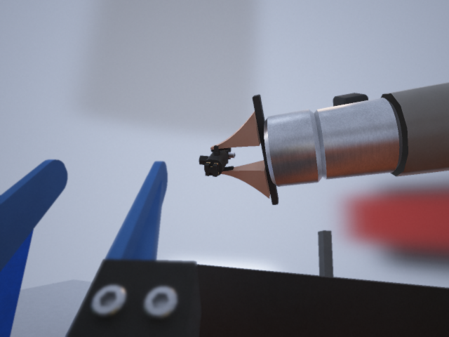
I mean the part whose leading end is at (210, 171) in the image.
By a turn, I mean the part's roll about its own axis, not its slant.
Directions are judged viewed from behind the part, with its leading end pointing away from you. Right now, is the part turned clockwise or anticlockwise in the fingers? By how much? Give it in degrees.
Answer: 13° anticlockwise
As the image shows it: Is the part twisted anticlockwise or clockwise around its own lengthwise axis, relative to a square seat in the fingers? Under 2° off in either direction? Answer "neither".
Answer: Clockwise
